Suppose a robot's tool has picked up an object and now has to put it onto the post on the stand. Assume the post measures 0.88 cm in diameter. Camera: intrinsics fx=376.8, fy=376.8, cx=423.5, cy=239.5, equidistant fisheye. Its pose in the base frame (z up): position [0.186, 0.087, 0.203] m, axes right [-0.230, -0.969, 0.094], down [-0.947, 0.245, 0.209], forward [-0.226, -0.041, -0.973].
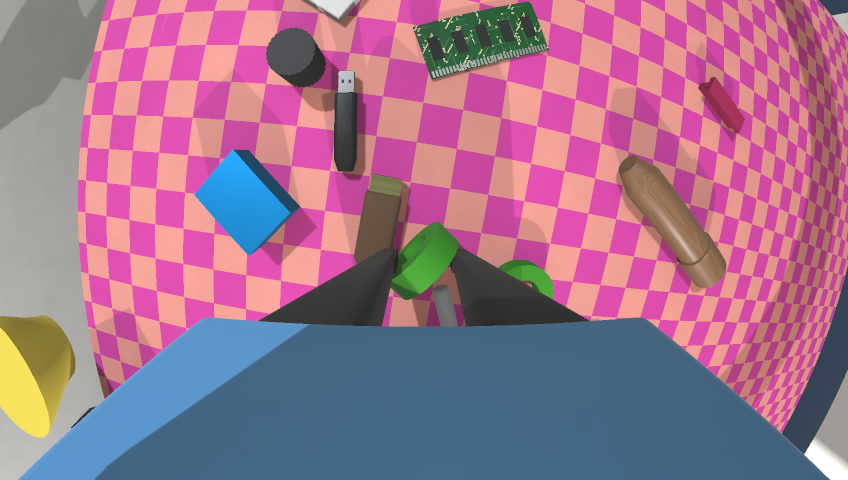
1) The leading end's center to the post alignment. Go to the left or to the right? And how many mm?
Right, 2.7 mm

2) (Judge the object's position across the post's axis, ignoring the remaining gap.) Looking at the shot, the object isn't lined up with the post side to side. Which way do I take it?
Right

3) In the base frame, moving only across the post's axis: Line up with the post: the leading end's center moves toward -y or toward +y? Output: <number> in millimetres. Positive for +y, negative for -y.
-2.9

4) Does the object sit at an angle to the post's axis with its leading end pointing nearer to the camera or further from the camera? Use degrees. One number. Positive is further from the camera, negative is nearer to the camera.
1

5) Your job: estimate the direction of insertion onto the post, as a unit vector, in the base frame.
[-1.00, 0.00, 0.00]

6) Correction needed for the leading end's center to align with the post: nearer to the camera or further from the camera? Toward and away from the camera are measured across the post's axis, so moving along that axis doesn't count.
Further

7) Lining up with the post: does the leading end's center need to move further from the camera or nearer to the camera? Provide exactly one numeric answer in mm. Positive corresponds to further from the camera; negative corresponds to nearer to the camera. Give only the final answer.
5.3

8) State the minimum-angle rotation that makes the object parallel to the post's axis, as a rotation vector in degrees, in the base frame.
[0, 0, -32]

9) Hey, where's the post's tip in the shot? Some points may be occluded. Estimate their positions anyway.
[440, 287]

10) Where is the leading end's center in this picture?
[430, 269]

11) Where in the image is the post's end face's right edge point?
[447, 285]

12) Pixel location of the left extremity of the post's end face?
[433, 289]

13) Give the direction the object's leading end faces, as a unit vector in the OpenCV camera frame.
[0.71, 0.67, 0.21]

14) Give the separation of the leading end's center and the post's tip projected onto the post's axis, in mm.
12.1 mm

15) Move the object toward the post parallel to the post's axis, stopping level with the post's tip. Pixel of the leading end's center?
[435, 292]
